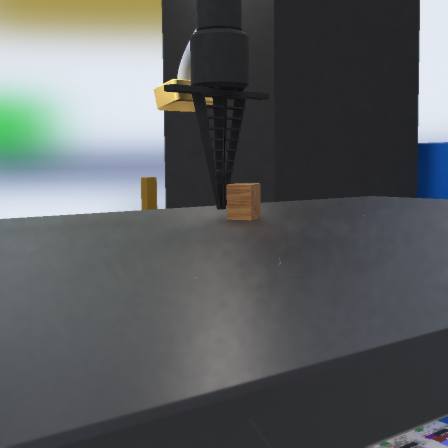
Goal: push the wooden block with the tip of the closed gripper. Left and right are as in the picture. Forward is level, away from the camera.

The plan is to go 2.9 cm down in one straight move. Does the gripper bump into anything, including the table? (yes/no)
yes
